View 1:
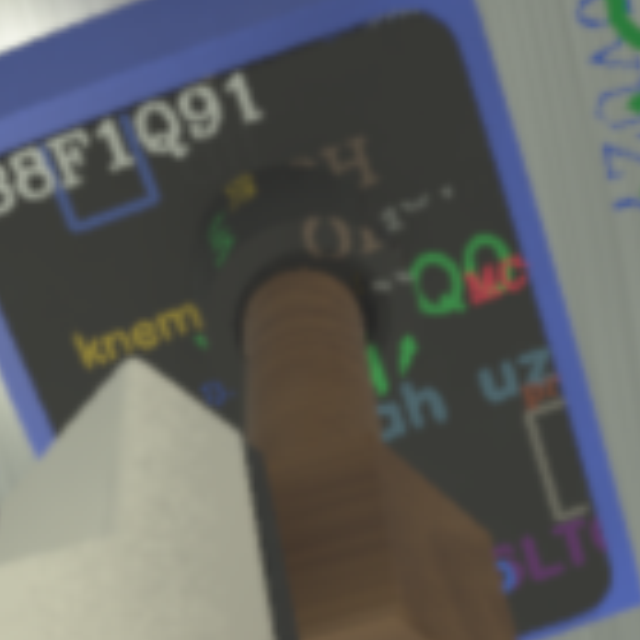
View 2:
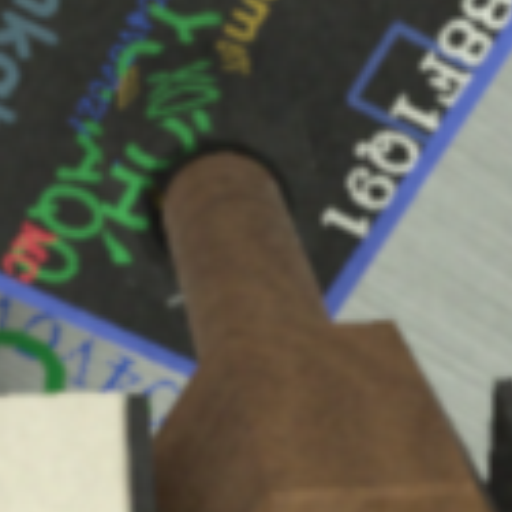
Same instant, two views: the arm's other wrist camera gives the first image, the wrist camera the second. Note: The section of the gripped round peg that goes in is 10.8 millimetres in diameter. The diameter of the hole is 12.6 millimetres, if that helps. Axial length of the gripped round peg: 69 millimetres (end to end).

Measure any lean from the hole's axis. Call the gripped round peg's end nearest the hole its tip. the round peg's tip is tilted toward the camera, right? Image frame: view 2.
no
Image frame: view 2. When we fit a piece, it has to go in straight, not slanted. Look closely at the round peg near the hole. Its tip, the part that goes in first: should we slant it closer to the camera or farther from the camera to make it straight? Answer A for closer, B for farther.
A
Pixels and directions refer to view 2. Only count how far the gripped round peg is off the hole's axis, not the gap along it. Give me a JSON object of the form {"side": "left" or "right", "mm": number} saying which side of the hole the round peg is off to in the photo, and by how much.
{"side": "right", "mm": 1}
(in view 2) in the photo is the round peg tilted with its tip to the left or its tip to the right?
left
